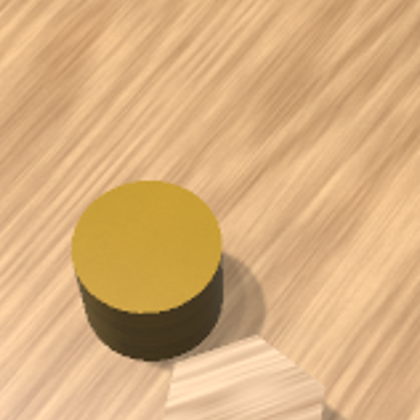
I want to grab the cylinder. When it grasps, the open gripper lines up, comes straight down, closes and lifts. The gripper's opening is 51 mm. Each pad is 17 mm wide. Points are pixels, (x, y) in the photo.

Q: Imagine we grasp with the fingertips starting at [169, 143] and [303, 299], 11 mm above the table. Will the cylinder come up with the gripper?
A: No.
